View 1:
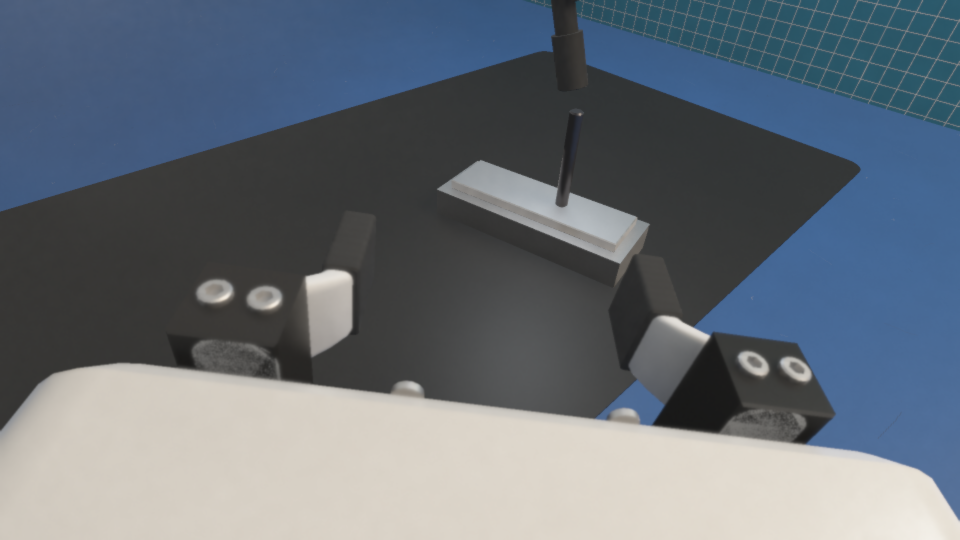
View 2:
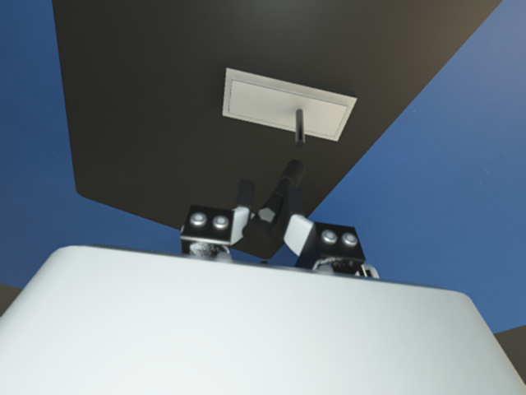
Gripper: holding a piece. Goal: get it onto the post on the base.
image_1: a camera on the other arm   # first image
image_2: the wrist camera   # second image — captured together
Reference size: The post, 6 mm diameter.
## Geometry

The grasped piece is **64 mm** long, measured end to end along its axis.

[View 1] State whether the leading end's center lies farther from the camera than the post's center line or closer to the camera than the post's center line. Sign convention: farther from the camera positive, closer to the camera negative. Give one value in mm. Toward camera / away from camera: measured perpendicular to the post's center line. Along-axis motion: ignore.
-8.6

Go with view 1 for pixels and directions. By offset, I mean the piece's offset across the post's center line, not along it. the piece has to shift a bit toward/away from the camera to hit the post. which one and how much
away, 8.6 mm

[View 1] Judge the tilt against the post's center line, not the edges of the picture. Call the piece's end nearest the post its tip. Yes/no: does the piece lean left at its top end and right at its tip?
yes

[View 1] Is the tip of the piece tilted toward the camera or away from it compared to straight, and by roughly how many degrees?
Toward the camera, 8°

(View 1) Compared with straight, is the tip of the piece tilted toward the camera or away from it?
The tip is tilted 8° toward the camera.

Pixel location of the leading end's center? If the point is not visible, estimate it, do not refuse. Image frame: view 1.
[573, 87]

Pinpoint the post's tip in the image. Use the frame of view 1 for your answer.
[576, 111]

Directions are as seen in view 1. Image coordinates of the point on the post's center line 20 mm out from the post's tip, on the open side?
[584, 63]

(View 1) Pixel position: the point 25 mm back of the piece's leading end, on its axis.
[565, 19]

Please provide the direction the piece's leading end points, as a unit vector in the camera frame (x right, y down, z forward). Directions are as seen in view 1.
[0.20, 0.86, 0.47]

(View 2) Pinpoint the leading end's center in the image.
[296, 168]

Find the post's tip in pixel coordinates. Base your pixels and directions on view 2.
[300, 144]

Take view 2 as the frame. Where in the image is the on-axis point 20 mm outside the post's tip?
[300, 162]

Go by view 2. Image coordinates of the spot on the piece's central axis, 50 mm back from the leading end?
[266, 217]

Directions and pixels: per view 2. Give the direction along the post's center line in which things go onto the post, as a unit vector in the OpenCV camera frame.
[0.11, -0.69, 0.72]

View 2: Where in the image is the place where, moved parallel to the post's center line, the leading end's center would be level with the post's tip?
[296, 156]

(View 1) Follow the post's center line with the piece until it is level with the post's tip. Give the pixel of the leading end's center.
[568, 118]

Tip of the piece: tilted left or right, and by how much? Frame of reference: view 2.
Right by 16°

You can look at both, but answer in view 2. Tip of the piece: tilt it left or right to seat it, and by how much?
Left by 16°
